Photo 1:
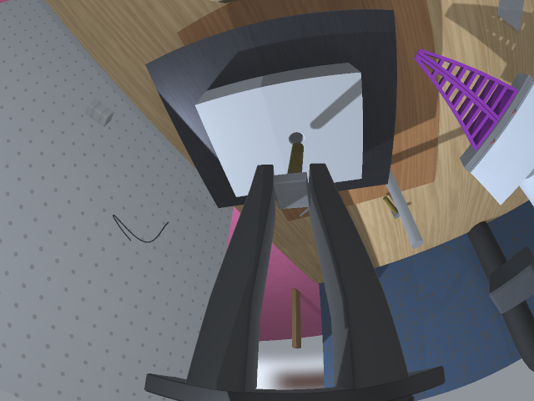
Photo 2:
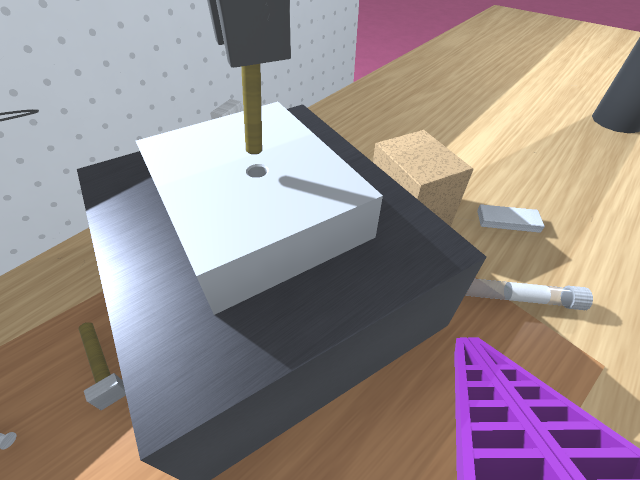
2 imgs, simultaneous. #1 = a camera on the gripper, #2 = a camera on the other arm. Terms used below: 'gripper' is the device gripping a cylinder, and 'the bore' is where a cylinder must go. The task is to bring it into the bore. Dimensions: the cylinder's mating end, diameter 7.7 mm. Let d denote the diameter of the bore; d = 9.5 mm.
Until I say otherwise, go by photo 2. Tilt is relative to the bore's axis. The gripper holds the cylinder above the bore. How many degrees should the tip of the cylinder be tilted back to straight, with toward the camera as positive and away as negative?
-8°
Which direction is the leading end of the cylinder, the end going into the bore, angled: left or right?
left
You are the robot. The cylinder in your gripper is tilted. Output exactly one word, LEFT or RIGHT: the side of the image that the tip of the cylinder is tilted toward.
LEFT
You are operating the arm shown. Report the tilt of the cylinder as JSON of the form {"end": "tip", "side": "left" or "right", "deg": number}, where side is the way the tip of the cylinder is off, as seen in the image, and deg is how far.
{"end": "tip", "side": "left", "deg": 7}
